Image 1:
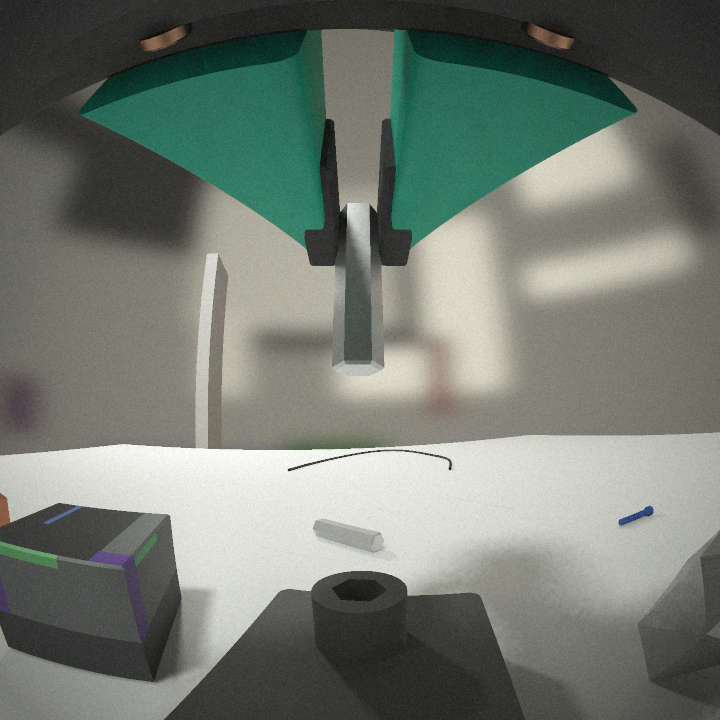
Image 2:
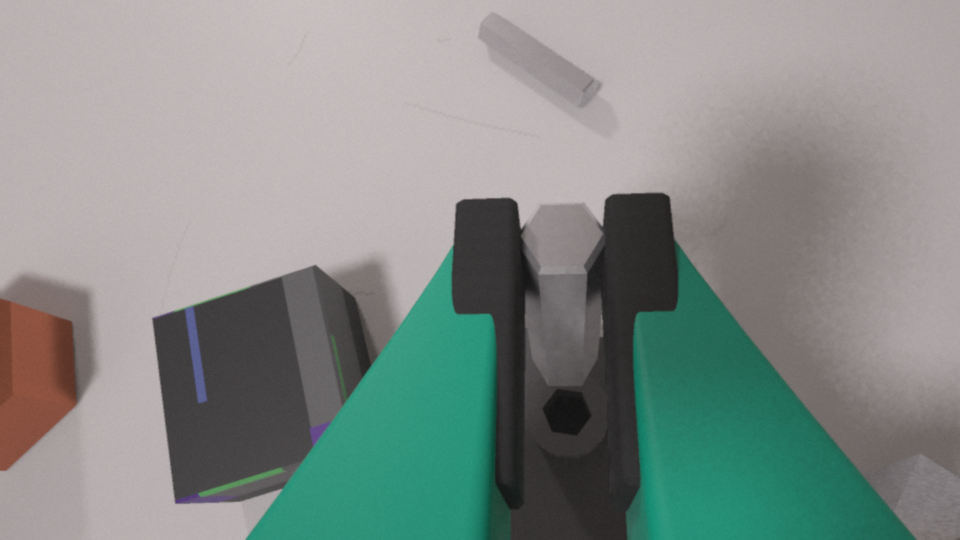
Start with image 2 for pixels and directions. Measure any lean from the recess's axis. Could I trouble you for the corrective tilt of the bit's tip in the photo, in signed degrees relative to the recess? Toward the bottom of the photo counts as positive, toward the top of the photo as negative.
-9.3°

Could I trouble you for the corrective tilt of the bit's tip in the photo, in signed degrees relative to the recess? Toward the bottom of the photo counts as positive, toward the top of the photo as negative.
-9.3°

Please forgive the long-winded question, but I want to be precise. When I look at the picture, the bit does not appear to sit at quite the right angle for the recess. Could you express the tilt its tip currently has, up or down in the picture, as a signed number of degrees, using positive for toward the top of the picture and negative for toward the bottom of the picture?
-9.3°

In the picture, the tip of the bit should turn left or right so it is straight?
right

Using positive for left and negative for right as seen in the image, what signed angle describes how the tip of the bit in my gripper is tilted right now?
1.6°

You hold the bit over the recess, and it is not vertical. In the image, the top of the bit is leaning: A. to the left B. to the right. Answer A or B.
B

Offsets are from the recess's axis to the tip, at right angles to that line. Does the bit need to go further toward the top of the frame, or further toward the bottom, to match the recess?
Further toward the bottom

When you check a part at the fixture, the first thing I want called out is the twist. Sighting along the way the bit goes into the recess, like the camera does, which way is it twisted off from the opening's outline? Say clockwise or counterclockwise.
counterclockwise

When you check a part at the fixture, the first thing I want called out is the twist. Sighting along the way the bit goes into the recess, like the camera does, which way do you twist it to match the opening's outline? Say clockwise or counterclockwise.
clockwise

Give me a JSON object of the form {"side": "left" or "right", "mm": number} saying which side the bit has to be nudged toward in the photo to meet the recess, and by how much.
{"side": "left", "mm": 0.8}

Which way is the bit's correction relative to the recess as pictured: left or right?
Left
